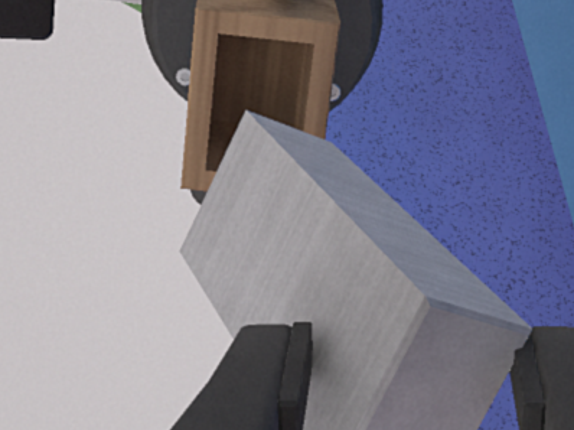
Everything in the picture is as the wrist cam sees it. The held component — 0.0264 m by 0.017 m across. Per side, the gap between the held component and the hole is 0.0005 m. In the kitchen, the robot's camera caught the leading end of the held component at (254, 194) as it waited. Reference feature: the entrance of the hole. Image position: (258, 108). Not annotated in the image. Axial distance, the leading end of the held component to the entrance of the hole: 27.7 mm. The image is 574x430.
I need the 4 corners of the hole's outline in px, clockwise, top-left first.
(217, 33), (314, 44), (297, 179), (205, 170)
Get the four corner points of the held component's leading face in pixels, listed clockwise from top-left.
(246, 114), (324, 143), (262, 269), (183, 246)
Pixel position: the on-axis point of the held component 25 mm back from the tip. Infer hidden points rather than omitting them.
(308, 259)
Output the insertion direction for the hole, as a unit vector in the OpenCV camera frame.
[-0.09, -0.37, 0.93]
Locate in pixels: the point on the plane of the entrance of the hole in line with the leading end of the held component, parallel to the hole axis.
(255, 138)
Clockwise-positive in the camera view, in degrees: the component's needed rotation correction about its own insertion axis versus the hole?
-20.3°
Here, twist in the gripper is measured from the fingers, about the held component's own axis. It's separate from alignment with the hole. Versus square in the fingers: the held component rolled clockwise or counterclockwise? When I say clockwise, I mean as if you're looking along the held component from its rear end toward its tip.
clockwise
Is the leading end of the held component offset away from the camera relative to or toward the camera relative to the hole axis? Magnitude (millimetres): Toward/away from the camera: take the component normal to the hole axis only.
6.1 mm away
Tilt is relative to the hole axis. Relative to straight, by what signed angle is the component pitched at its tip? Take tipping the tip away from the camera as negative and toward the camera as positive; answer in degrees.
+1.6°
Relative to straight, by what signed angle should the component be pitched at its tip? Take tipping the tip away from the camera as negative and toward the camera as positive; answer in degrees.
-1.6°
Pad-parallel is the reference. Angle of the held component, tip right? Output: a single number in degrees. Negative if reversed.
-25.8
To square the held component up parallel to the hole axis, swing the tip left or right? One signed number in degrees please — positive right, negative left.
18.8
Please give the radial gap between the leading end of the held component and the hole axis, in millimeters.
6.1
